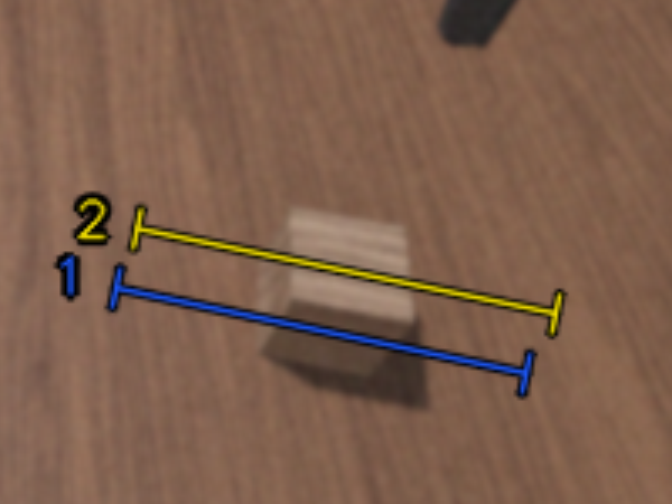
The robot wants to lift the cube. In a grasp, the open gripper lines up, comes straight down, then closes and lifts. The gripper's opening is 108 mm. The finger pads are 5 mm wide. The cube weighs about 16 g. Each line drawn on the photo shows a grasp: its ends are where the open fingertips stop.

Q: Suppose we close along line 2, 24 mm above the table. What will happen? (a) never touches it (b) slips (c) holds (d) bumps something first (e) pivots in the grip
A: c
